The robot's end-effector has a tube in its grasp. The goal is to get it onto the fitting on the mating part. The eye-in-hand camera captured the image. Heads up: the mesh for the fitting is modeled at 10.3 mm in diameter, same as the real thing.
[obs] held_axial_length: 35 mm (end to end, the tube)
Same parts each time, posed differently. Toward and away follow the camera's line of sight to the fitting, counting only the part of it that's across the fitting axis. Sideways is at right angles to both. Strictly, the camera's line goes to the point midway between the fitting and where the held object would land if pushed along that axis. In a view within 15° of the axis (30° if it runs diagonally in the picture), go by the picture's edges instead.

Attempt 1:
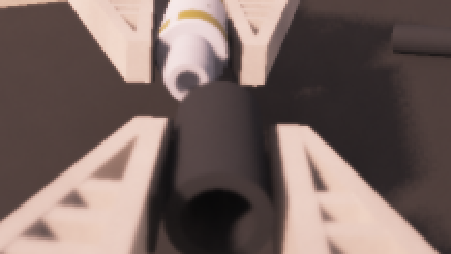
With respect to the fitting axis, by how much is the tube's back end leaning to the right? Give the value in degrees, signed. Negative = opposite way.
0

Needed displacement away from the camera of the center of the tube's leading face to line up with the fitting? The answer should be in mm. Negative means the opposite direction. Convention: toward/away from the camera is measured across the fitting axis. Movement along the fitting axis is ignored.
-2.9

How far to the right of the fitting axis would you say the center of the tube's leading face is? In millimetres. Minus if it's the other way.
6.2

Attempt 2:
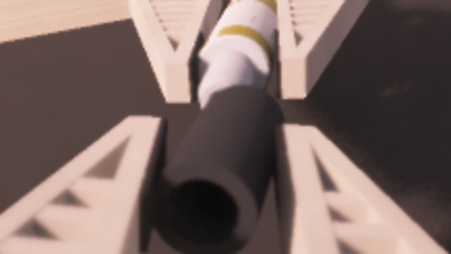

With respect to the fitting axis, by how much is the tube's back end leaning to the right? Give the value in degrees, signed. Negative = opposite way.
-3

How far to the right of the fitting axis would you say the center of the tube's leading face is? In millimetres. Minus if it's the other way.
5.4

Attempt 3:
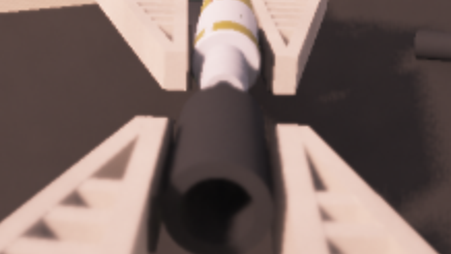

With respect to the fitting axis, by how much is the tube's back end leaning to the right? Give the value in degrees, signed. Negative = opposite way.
0

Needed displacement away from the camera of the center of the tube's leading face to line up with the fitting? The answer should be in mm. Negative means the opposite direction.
0.0

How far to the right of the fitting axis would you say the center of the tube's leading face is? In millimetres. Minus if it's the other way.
0.0

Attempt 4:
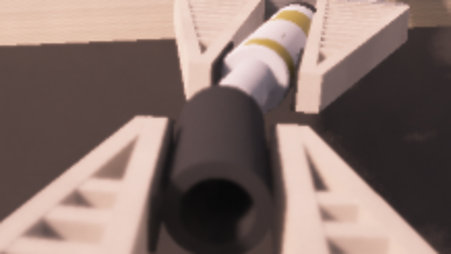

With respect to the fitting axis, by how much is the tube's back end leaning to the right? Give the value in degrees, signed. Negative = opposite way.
12

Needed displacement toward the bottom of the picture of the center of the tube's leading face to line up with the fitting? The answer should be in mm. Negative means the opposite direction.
0.7

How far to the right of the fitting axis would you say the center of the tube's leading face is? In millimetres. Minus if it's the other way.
1.5

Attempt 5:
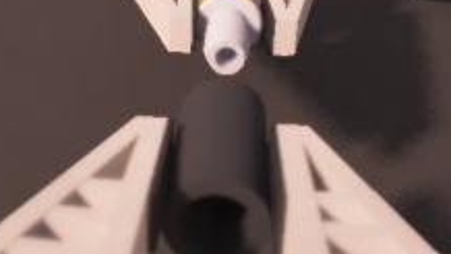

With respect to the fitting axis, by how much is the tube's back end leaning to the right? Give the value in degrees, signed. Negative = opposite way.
0

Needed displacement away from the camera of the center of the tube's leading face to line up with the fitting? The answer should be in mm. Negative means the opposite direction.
0.1

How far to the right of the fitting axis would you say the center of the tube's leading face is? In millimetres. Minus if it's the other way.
0.0

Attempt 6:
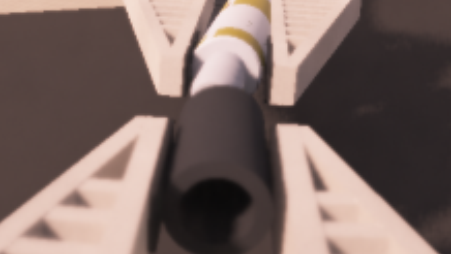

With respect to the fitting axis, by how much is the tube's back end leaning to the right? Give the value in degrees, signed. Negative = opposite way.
6

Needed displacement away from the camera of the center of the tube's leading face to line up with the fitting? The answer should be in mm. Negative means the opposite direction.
1.4

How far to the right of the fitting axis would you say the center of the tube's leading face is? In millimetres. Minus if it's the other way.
3.4

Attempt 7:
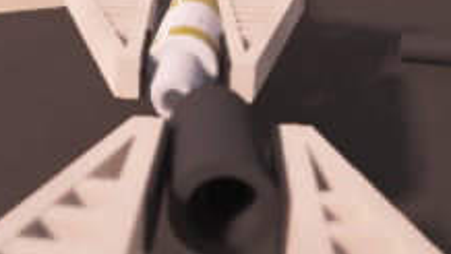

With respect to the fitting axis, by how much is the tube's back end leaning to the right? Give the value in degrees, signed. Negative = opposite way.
5

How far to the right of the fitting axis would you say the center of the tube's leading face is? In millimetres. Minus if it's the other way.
7.9

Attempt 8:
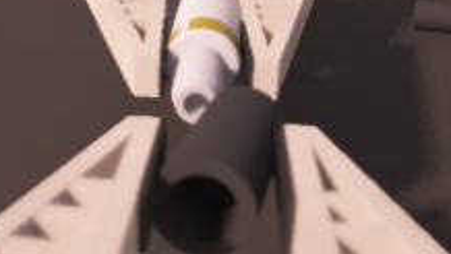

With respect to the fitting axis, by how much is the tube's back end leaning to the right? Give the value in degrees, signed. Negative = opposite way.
-10

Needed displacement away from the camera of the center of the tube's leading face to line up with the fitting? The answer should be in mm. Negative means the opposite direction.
-0.7

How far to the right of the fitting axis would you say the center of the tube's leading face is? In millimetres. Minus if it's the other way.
9.2
